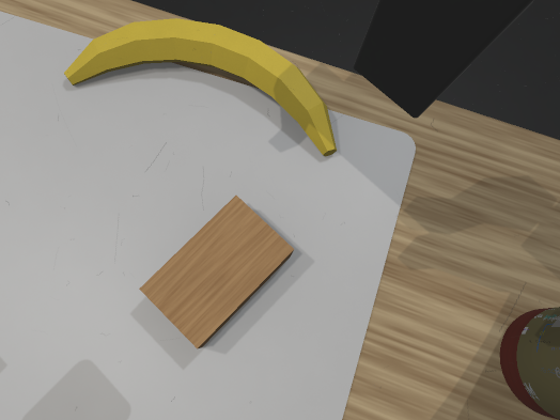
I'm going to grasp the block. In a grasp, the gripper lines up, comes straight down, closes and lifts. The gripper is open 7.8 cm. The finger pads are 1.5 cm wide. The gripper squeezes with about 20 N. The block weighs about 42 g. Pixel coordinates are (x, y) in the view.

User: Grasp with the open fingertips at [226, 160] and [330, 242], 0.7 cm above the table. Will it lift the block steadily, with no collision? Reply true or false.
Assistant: false
